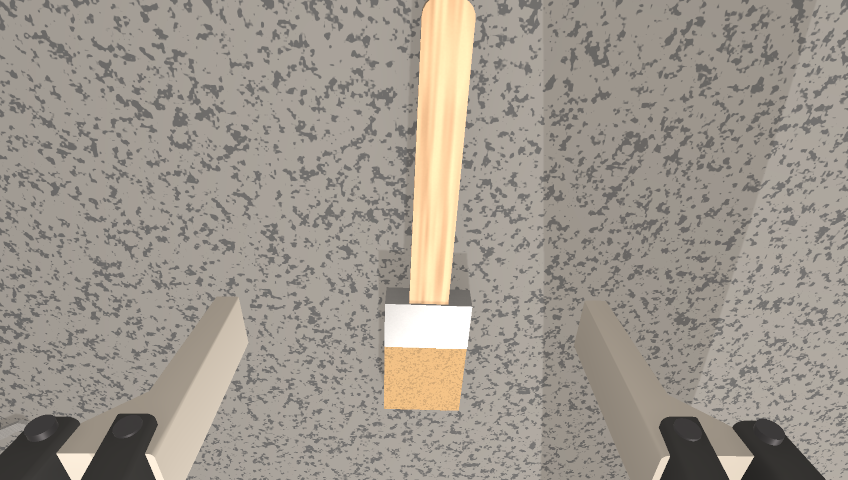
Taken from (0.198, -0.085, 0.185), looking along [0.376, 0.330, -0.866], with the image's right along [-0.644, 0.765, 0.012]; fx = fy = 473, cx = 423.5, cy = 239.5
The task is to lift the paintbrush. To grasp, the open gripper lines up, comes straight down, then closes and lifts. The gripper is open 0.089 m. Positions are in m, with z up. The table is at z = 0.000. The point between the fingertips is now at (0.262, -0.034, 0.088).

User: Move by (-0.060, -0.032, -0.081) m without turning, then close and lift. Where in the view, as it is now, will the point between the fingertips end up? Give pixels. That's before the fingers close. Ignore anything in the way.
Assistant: (454, 17)

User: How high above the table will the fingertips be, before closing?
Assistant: 0.007 m

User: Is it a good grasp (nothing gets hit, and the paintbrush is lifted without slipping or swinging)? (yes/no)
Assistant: yes

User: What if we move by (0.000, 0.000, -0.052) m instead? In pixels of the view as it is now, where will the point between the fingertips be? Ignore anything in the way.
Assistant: (413, 229)

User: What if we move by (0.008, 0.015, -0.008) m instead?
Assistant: (436, 347)
